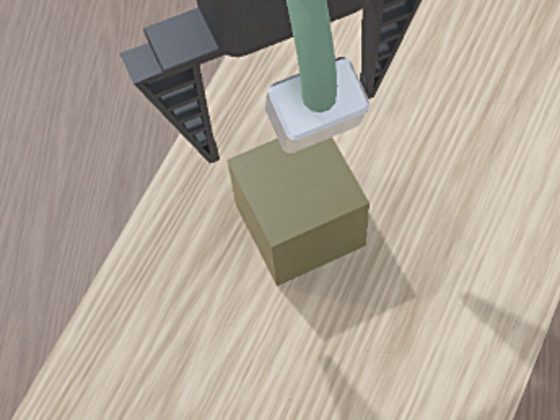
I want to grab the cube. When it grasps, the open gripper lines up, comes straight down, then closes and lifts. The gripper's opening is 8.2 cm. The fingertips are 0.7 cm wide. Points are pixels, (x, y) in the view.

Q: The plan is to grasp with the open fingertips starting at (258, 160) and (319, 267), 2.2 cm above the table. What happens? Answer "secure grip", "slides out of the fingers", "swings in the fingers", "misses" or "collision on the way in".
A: secure grip
